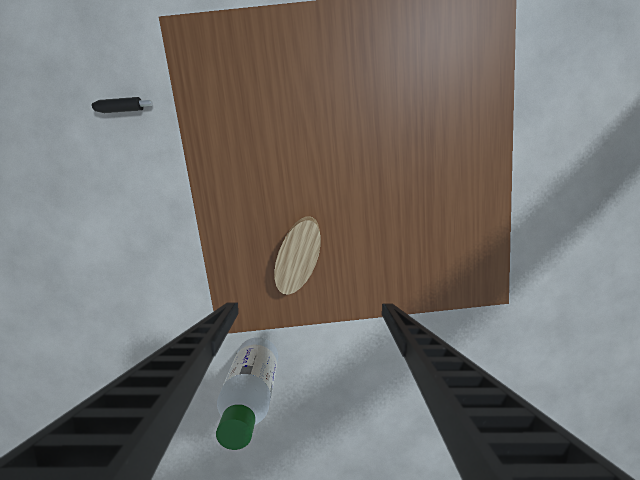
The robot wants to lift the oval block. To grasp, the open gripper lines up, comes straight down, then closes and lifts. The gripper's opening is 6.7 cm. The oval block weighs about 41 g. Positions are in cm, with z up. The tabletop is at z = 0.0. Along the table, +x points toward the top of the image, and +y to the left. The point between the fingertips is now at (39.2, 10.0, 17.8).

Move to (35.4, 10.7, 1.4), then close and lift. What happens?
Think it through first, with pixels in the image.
Open fingertips: (271, 274) and (337, 275)
Their height above the table: 1.4 cm
Way in: clear.
The fingers overlap it by 1.6 cm from their tips.
Width at the pads: 3.1 cm
Once gripped, the pads press on it about 15° from head-on.
Weight: about 41 g
Center of mass: (298, 254), 2.3 cm horizontally from the middle of where it's gripped
The pads can hold that.
Answer: It's held firmly, and lifts cleanly.

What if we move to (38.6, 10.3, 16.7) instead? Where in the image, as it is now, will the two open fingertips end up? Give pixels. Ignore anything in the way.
(238, 308) and (370, 309)

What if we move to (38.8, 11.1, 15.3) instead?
(230, 294) and (351, 295)
